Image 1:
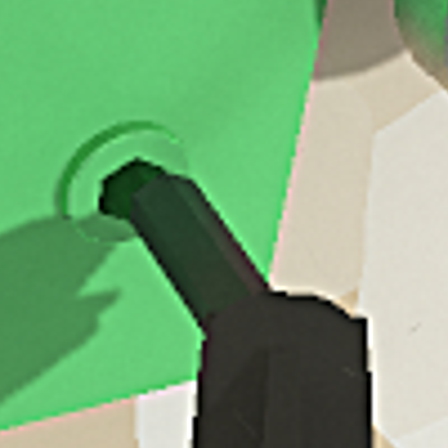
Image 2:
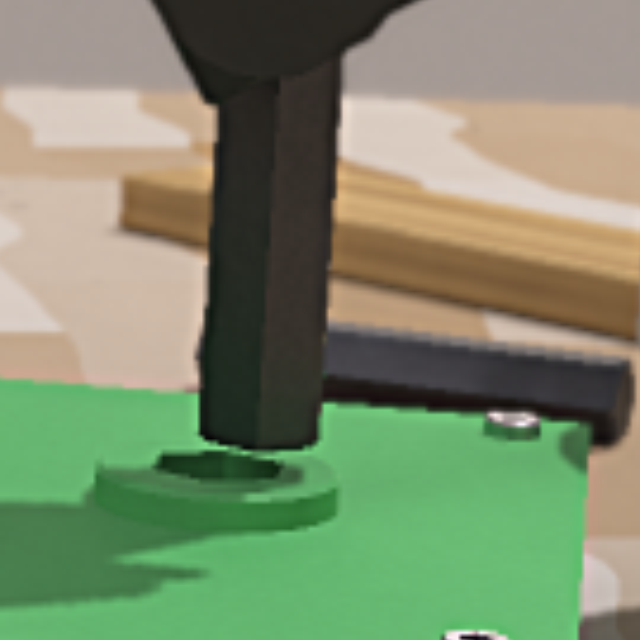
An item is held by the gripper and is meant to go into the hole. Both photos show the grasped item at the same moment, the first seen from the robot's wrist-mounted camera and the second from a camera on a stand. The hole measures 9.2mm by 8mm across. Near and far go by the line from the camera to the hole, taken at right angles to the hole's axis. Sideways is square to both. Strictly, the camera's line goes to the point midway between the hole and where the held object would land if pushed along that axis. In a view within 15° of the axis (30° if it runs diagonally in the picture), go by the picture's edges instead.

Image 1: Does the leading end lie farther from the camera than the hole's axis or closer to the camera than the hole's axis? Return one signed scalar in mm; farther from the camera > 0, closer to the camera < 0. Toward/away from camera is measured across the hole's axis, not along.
1.5
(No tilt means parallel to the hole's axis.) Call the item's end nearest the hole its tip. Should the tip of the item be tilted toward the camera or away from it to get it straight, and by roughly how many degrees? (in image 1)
Away from the camera, 4°
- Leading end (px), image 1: (159, 197)
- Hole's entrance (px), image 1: (131, 190)
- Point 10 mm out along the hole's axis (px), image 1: (170, 242)
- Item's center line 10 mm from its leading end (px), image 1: (198, 254)
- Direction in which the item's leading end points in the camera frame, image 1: [-0.49, -0.67, 0.55]
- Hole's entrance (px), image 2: (217, 466)
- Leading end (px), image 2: (259, 436)
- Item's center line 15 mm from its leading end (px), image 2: (273, 205)
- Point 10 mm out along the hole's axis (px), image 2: (226, 311)
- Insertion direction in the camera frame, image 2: [-0.06, 0.98, 0.17]
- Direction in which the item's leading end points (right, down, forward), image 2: [-0.06, 0.97, 0.25]
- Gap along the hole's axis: 2.2 mm
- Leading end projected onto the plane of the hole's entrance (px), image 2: (257, 469)
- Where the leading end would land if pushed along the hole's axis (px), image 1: (151, 187)
